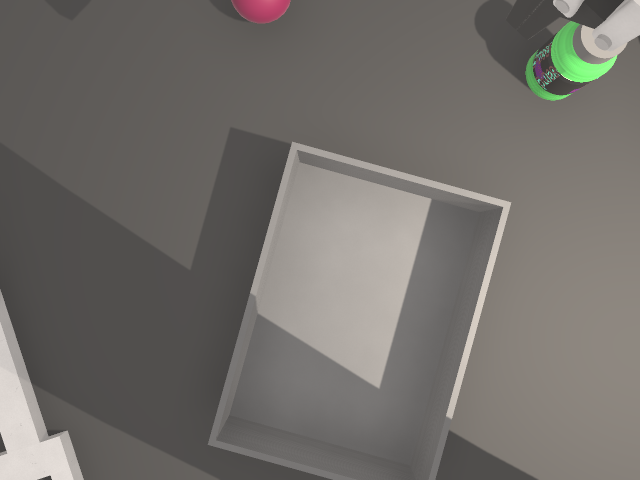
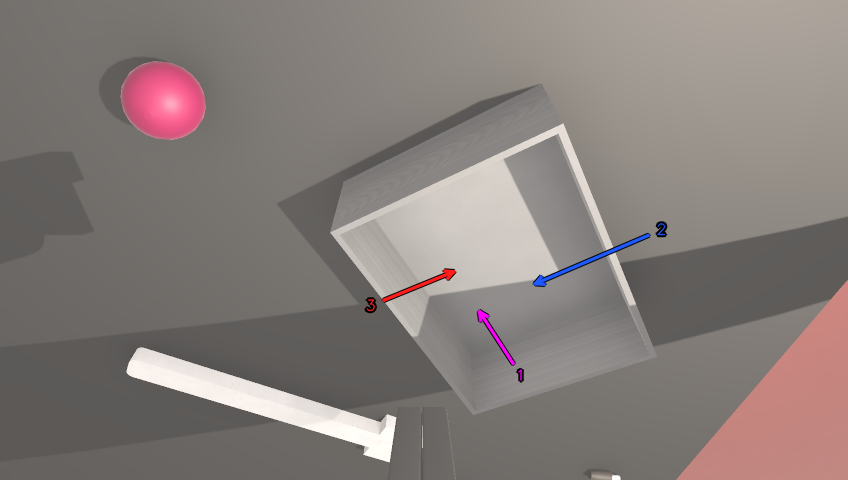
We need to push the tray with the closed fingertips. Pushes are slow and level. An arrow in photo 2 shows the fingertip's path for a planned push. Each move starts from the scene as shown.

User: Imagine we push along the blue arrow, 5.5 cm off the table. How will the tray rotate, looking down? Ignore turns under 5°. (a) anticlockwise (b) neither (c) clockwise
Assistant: b

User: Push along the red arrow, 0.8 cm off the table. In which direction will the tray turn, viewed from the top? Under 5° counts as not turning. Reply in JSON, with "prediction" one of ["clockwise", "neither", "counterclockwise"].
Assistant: {"prediction": "neither"}
